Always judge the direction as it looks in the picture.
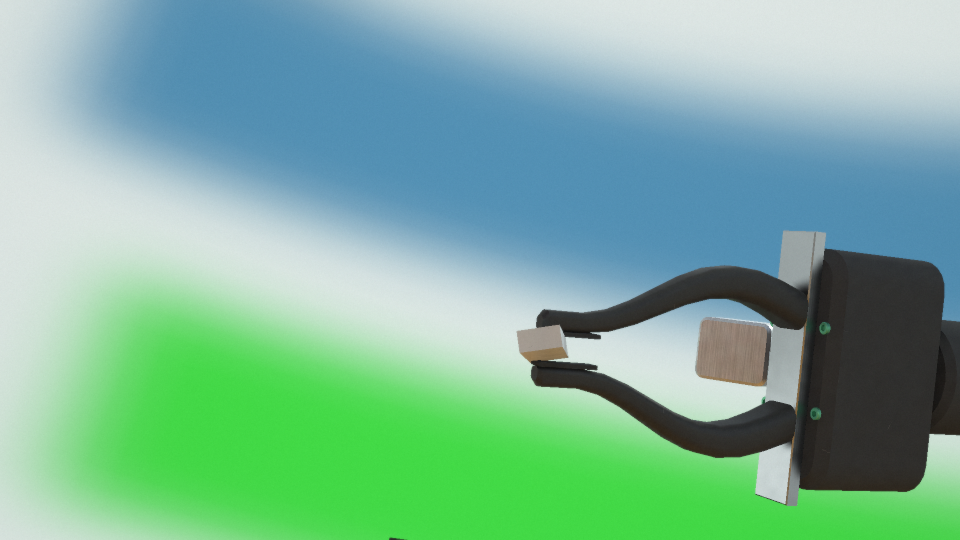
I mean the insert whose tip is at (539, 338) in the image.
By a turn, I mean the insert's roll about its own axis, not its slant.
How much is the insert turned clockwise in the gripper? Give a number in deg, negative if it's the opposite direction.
-15
